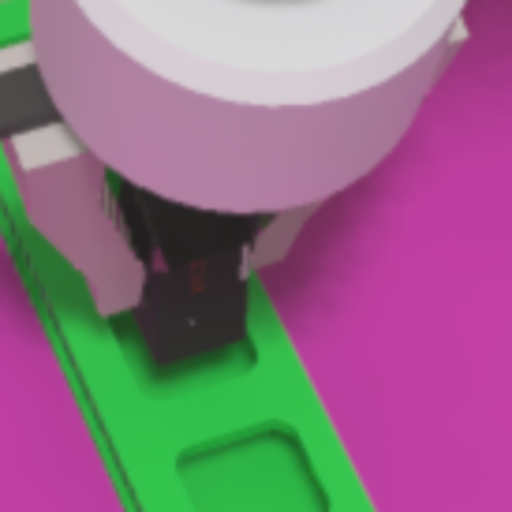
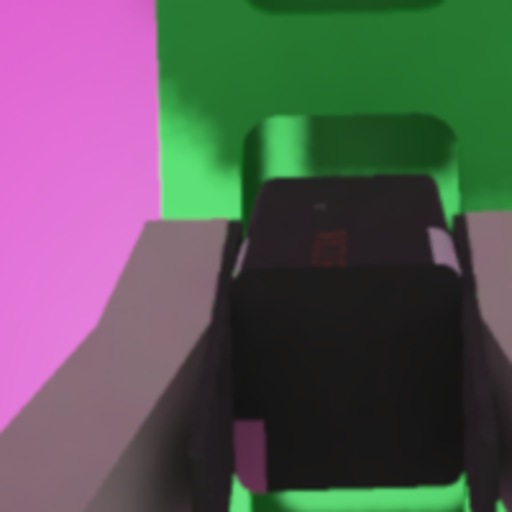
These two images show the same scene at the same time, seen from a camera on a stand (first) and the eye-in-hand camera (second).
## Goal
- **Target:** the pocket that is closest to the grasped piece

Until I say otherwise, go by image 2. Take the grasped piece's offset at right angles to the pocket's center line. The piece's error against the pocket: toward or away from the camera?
Away
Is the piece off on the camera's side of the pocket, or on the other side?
the other side
